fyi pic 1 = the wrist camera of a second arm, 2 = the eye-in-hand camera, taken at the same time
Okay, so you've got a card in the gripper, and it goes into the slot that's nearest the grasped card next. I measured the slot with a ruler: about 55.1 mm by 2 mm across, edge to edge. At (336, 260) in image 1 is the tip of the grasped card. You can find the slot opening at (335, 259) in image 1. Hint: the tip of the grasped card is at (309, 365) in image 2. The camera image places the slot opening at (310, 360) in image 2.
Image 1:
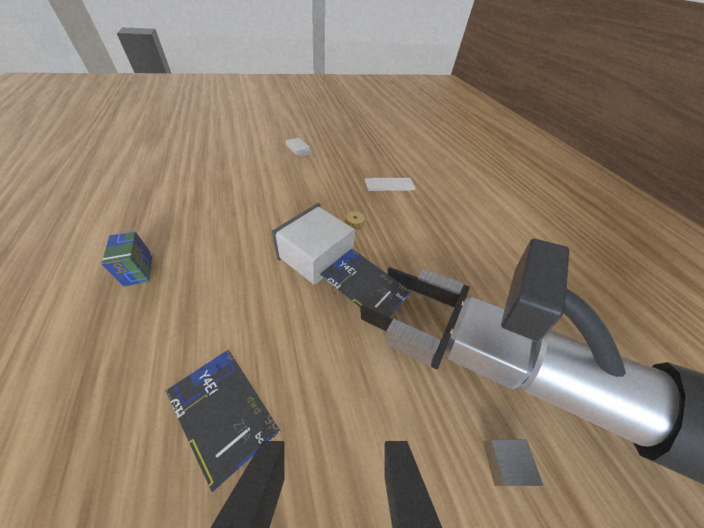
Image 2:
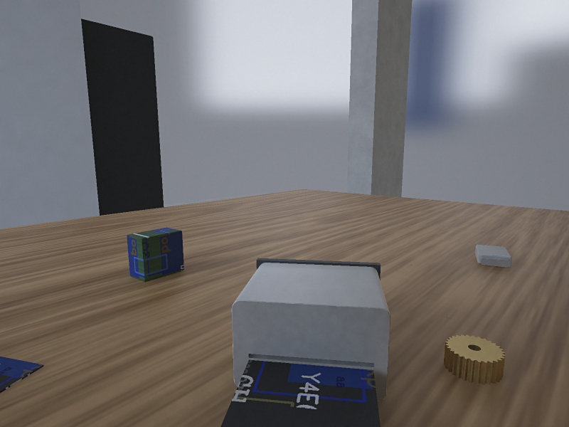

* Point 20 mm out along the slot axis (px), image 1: (348, 268)
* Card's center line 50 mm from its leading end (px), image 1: (370, 286)
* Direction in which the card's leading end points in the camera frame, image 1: [-0.76, -0.57, 0.33]
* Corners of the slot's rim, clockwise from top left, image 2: (249, 353), (373, 363), (373, 367), (249, 357)
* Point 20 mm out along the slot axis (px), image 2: (306, 388)
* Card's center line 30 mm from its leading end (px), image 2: (302, 415)
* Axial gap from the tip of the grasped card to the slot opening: 0.0018 m
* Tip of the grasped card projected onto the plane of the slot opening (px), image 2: (310, 363)
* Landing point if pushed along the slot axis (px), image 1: (335, 259)

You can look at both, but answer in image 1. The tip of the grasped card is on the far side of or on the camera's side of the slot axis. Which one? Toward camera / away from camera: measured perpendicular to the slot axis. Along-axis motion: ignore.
Far side

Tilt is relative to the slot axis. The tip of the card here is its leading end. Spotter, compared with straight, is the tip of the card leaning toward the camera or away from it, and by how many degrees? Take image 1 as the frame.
Toward the camera, 2°

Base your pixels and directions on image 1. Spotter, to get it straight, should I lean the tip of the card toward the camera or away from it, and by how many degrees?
Away from the camera, 2°

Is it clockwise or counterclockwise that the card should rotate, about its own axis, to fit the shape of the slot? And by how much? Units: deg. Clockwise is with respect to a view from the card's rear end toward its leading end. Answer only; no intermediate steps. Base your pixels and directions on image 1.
0°

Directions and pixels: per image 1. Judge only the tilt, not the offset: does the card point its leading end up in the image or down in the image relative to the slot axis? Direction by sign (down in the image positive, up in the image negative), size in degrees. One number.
-2

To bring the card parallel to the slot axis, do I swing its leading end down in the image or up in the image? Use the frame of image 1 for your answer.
Down
